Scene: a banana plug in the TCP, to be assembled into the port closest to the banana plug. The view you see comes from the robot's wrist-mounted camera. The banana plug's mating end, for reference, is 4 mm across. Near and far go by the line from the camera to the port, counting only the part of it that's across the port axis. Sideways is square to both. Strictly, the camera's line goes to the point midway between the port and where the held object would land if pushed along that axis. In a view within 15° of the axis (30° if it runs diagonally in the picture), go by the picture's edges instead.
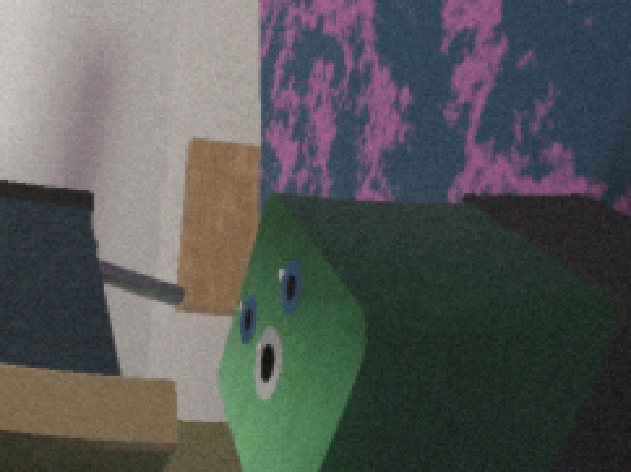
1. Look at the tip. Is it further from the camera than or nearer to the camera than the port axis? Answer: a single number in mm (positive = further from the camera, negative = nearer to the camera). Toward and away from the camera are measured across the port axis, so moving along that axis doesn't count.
1.9
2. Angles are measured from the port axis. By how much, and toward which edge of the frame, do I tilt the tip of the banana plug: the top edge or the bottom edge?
11° toward the top edge
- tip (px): (181, 297)
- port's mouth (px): (248, 319)
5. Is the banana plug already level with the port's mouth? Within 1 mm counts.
no
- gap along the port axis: 12.2 mm
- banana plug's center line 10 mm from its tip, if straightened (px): (125, 291)
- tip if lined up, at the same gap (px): (181, 314)
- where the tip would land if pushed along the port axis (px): (247, 303)
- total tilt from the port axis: 13°
